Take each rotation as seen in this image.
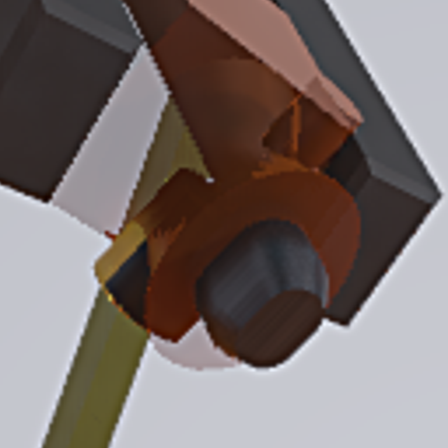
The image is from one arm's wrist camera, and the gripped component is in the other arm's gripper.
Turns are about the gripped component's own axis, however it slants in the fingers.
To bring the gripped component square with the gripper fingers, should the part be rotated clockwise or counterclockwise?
counterclockwise

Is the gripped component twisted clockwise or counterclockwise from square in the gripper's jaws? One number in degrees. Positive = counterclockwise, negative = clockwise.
-10
